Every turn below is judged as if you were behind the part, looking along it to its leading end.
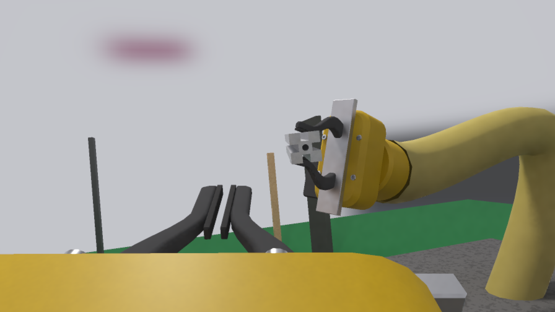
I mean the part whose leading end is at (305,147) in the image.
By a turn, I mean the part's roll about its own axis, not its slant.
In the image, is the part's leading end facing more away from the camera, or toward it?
Toward
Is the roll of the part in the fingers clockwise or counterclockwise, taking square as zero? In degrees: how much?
16° clockwise
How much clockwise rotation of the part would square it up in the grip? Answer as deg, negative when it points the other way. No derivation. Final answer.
-16
